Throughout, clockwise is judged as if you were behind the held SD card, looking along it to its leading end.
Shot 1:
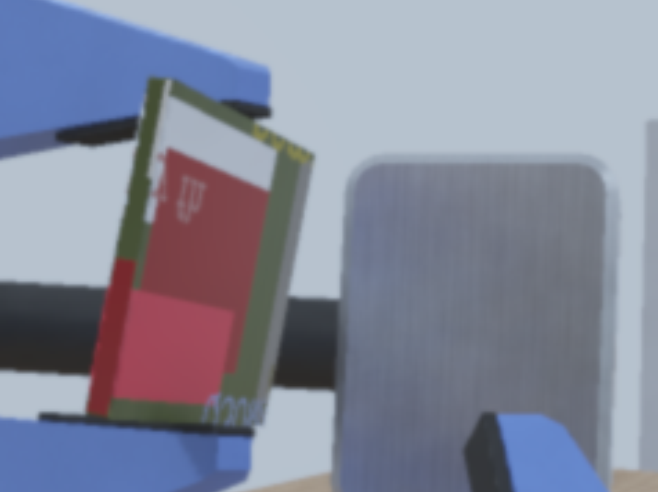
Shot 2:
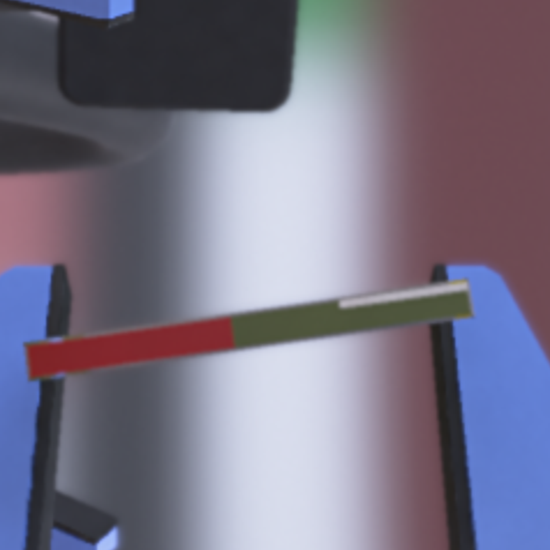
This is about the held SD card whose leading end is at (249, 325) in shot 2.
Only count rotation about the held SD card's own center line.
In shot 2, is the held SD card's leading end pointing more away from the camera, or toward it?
Away
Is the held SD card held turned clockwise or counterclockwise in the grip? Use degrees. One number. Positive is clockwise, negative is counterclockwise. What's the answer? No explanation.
-8
